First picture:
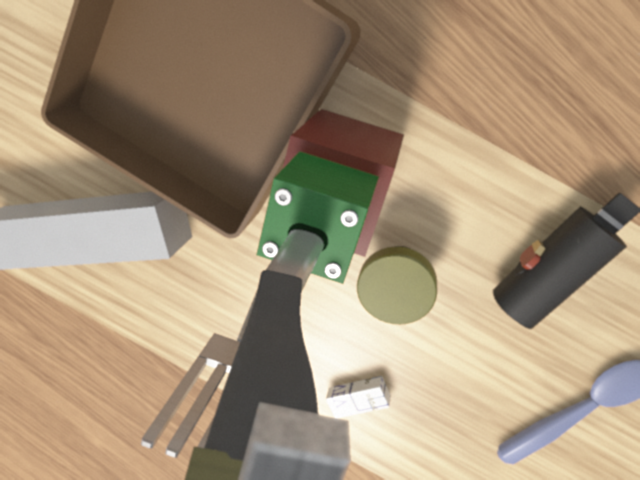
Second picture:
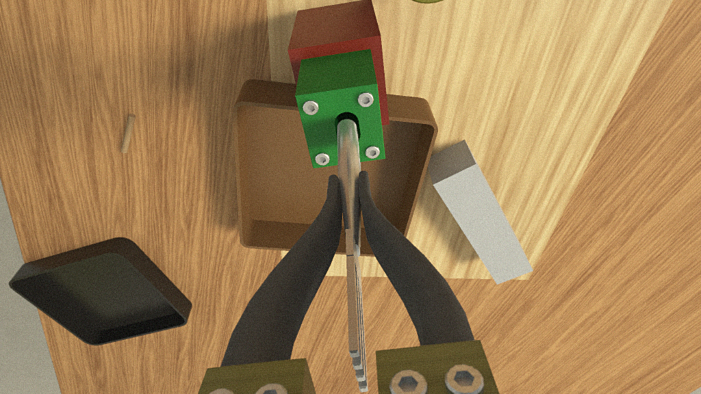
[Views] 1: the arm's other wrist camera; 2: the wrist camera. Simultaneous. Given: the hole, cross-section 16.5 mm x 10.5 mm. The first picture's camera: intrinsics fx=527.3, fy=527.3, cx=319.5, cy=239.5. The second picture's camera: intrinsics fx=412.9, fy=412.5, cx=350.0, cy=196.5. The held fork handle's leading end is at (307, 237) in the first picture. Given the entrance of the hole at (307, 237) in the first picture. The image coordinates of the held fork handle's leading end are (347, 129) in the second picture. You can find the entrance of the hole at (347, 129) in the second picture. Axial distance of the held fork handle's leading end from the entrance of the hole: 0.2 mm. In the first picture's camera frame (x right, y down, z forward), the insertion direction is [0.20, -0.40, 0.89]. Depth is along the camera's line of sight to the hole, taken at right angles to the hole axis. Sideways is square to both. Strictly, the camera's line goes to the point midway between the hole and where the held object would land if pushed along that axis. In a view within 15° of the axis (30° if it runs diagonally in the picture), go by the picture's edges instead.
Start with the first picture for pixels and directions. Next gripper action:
It's lined up and straight, so push it straight in.
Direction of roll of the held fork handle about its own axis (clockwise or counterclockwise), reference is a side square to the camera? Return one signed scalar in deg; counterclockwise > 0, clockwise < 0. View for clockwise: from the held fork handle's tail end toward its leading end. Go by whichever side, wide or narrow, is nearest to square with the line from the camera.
12
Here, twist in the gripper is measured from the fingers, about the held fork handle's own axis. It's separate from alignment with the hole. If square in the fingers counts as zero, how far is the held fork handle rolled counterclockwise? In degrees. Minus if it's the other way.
0
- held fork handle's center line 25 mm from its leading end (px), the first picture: (291, 266)
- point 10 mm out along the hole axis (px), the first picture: (301, 248)
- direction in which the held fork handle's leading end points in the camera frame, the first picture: [0.20, -0.40, 0.89]
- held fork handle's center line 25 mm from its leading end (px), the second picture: (349, 161)
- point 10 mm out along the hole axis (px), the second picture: (348, 141)
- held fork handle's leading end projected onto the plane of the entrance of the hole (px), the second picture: (347, 129)
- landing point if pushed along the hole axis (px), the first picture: (307, 237)
